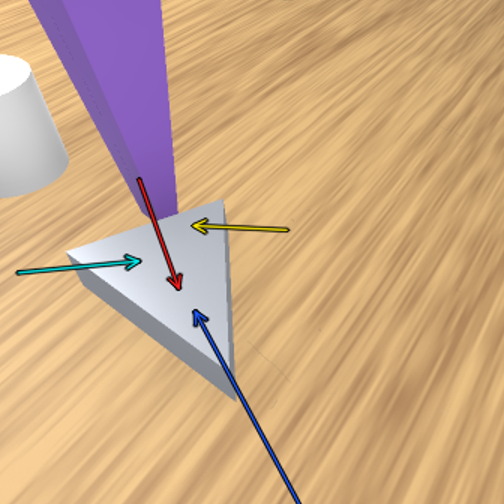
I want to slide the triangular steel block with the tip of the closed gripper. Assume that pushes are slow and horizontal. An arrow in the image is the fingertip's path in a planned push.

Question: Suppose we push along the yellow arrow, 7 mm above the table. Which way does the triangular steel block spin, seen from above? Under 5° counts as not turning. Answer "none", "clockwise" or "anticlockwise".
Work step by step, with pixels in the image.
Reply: The push goes from (287, 230) to (193, 225).
In the image, it goes mostly left.
The center of mass is at (176, 282). Projected to the push's height, it's at (177, 286).
The push's line passes above the center of mass.
Pushing left, above the center of mass, turns it counterclockwise.
Answer: anticlockwise
